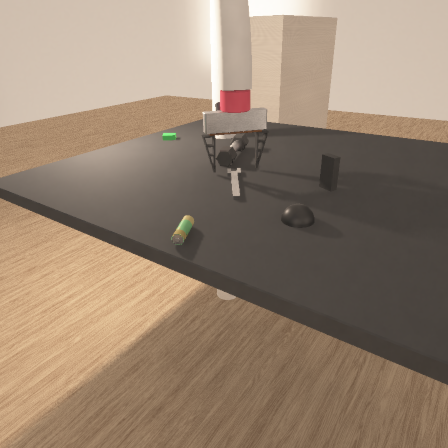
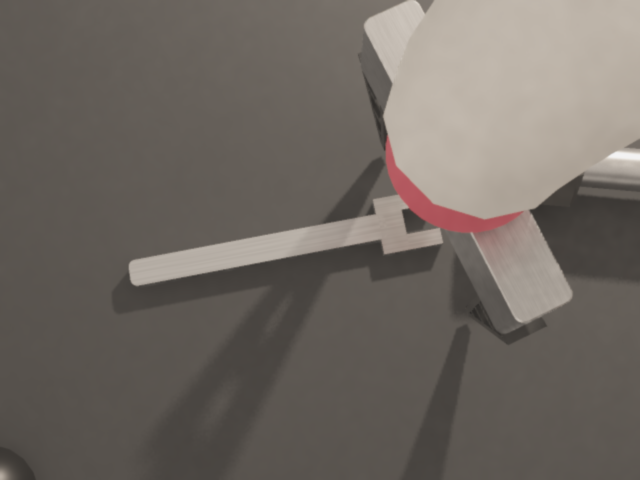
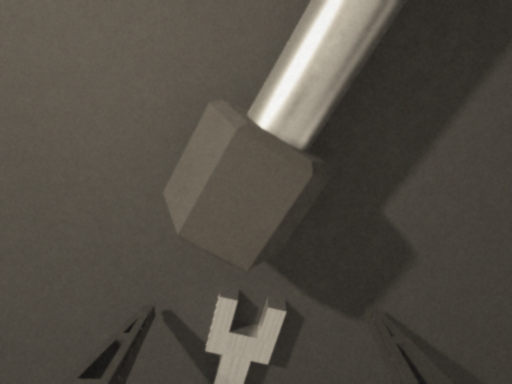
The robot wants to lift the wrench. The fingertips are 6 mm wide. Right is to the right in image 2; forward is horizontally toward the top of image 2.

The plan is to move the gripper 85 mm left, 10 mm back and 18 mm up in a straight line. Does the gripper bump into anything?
No.
